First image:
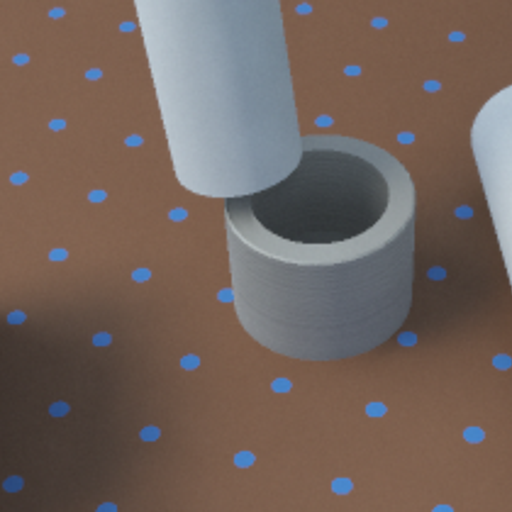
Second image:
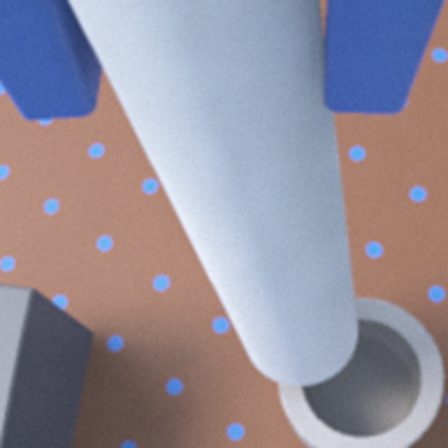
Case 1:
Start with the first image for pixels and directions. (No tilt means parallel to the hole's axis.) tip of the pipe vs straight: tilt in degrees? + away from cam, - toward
-7°
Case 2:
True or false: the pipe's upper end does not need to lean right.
false
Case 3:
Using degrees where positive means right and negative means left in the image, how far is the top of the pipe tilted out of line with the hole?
-5°
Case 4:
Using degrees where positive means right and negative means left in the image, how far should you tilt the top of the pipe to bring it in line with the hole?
5°
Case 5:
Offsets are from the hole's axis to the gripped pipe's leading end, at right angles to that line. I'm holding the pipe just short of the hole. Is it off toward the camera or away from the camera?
It's off away from the camera.
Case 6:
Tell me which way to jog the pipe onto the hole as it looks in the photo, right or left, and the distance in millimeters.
Right, 13.8 millimeters
